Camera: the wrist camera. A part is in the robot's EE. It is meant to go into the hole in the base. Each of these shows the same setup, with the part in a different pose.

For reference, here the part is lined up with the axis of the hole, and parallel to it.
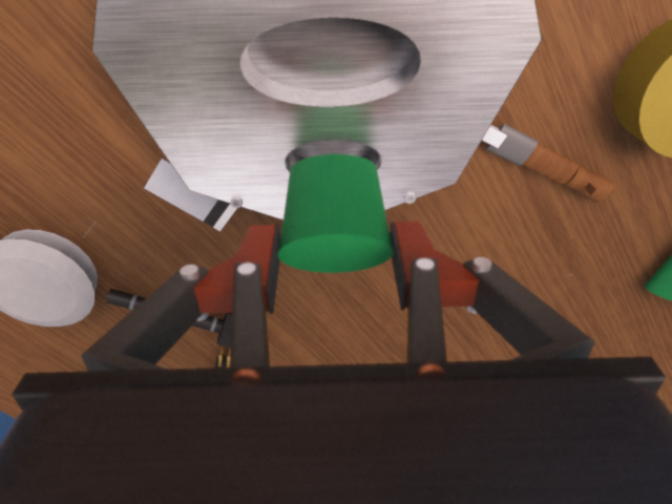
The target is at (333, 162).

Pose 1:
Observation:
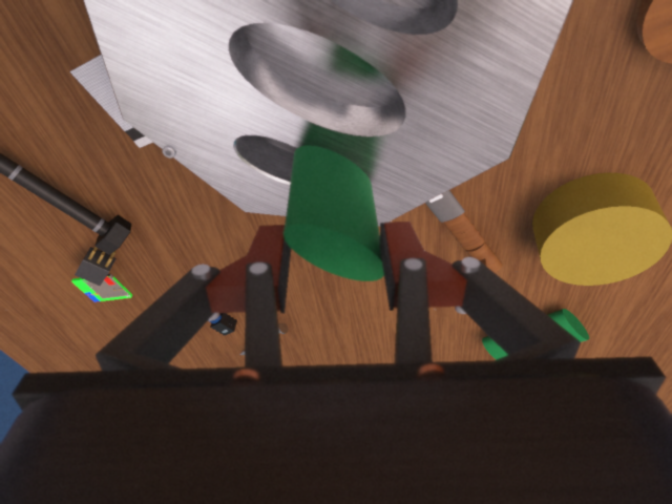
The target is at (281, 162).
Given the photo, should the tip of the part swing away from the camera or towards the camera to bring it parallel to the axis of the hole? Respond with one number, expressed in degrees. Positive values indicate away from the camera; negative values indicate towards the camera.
-14.1
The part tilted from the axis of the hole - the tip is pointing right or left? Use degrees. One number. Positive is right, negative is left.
-3.5
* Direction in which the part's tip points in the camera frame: [-0.02, -0.59, 0.81]

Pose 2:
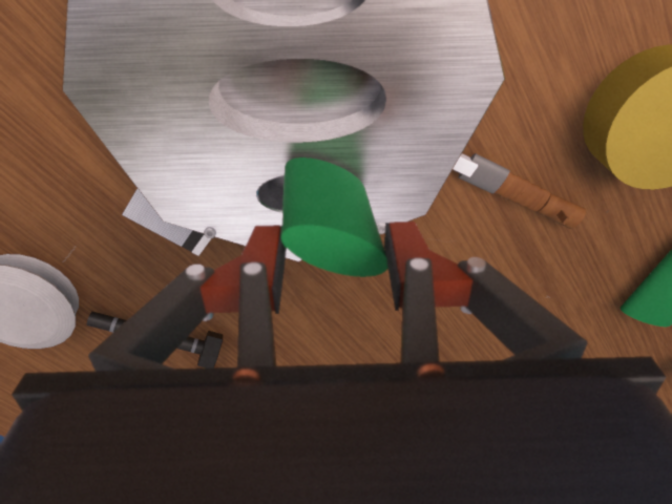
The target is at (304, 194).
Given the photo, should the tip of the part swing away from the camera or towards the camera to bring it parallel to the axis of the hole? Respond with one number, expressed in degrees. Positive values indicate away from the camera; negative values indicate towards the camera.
-4.8
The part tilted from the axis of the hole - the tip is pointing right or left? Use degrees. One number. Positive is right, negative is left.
-3.1
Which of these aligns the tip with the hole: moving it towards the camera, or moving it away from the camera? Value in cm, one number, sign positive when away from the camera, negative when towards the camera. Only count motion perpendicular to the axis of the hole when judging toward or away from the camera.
+0.89
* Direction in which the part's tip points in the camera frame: [-0.07, -0.52, 0.85]

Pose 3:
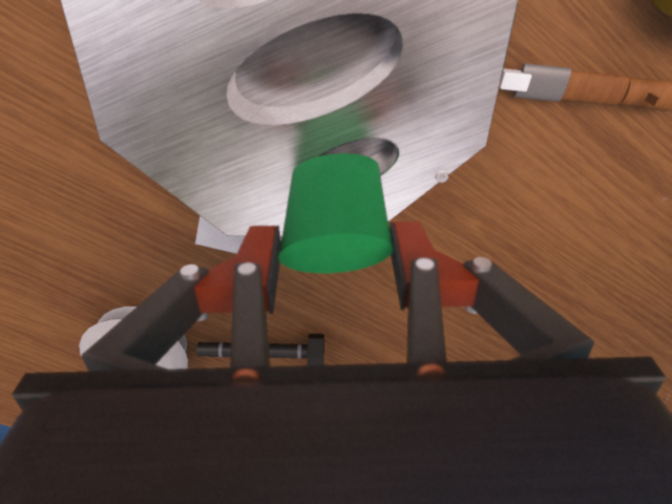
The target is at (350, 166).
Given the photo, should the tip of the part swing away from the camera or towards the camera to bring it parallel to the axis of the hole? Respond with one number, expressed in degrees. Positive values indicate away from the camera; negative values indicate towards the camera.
0.0
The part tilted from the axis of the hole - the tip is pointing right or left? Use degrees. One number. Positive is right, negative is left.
+0.9
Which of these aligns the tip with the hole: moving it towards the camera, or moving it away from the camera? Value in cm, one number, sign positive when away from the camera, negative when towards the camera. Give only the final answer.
-0.14
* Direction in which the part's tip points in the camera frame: [0.00, -0.59, 0.81]

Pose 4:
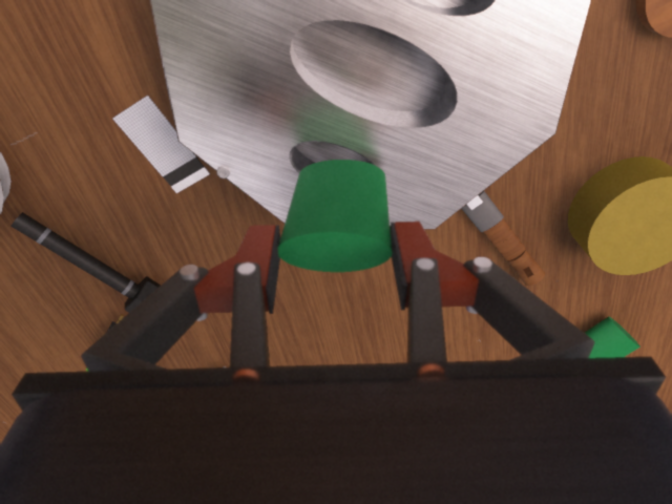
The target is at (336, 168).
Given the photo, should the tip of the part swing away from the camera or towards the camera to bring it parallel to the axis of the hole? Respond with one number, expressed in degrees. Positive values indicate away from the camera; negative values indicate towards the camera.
-2.4
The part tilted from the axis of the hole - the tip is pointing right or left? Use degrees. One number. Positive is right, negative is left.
+5.2
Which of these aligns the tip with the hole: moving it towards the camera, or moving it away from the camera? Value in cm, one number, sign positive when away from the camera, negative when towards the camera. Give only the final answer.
-0.15
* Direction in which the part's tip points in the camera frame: [0.05, -0.54, 0.84]

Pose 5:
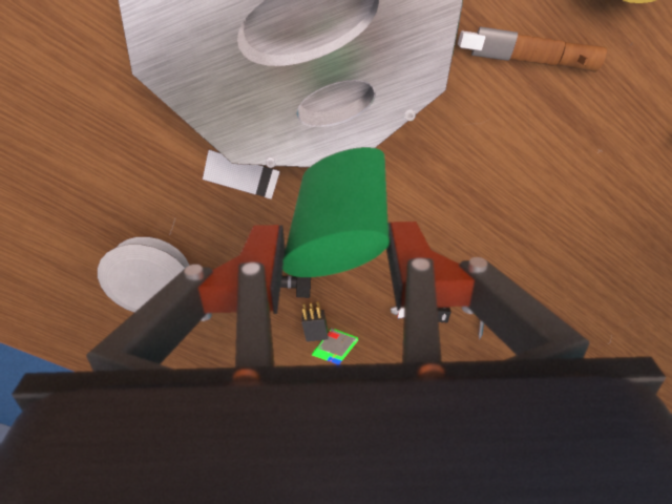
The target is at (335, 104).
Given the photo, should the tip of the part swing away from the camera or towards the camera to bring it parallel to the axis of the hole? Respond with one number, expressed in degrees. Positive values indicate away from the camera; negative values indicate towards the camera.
+1.1
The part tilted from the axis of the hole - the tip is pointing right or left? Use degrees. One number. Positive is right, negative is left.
+4.4
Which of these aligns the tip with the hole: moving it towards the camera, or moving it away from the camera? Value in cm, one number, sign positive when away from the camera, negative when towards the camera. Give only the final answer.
-0.61
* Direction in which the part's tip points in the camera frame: [0.06, -0.60, 0.79]

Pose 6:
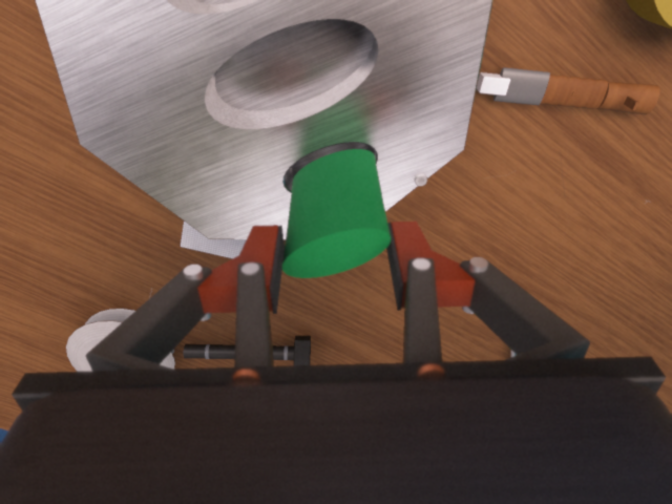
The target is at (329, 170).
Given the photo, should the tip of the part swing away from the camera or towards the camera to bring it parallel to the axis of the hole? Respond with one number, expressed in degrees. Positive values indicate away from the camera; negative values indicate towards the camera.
0.0
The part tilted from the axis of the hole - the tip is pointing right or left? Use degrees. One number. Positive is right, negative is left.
0.0
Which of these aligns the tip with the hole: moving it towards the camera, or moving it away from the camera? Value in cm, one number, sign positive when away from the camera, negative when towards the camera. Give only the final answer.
-0.01
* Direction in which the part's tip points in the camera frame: [-0.02, -0.59, 0.81]

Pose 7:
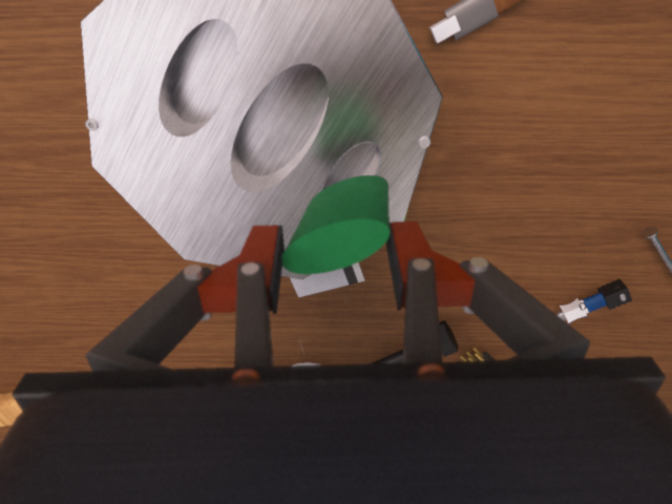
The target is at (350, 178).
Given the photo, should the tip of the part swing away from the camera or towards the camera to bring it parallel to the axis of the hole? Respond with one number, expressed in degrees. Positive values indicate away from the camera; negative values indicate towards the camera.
-9.7
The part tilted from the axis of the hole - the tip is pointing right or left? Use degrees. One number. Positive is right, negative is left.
+4.2
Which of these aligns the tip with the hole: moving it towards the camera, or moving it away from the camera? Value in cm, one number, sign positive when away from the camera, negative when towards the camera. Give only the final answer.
+0.37
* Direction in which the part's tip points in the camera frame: [0.09, -0.38, 0.92]
